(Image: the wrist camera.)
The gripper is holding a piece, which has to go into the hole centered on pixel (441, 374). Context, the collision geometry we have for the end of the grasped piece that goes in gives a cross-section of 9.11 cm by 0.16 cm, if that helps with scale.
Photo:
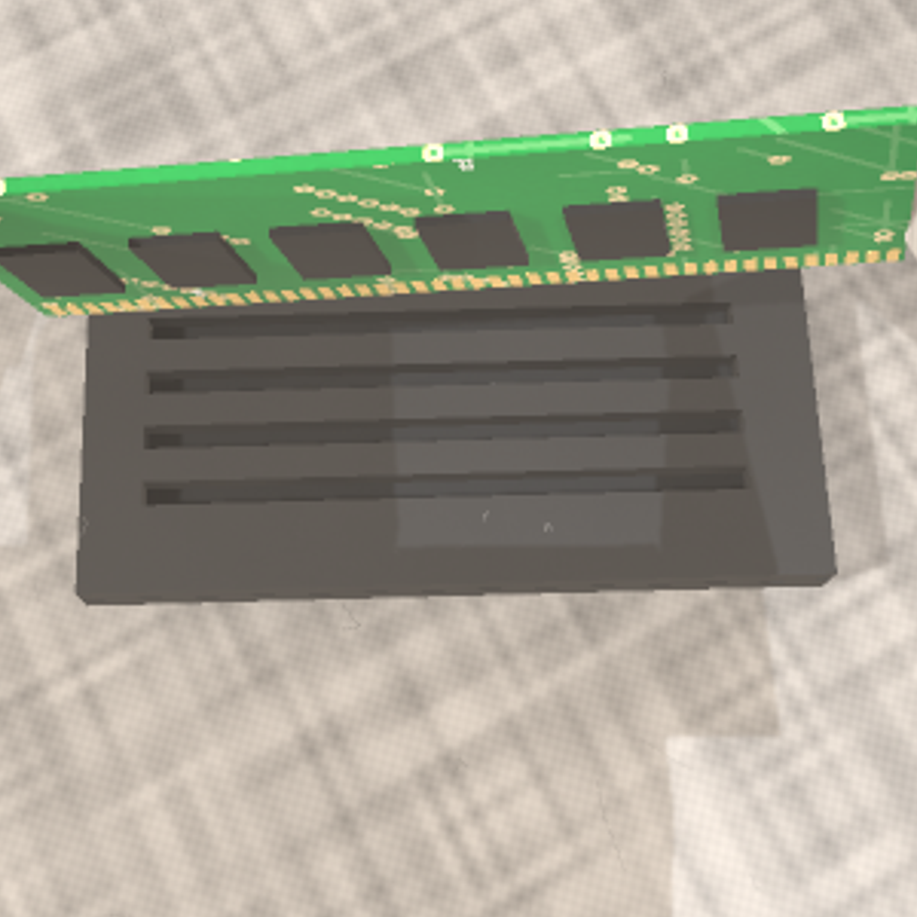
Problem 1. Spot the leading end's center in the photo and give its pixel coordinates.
[457, 283]
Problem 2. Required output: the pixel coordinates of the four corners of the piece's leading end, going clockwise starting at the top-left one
[67, 301], [879, 247], [880, 262], [66, 316]
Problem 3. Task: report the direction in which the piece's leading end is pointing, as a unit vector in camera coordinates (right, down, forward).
[0.20, 0.39, 0.90]
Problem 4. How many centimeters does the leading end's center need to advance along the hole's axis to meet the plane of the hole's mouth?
9.81 cm
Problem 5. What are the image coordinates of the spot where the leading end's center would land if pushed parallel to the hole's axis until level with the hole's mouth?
[446, 483]
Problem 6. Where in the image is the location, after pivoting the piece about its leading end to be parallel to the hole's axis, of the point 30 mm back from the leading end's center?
[462, 179]
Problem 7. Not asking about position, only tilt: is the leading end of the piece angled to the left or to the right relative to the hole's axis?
Right
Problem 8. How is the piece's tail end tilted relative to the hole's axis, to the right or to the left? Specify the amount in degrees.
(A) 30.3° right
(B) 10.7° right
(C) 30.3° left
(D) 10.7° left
D
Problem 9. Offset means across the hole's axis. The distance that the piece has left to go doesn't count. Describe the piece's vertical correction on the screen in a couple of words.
Move it up
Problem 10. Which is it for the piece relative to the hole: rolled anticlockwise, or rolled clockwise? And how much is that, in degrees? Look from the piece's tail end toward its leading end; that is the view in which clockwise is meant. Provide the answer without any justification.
Clockwise, 1.1°
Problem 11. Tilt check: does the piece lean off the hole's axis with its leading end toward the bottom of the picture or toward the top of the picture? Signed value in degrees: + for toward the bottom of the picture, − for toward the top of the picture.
-0.9
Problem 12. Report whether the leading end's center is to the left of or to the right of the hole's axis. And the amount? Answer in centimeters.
Right, 0.06 cm
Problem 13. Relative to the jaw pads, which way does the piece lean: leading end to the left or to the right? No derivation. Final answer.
Right
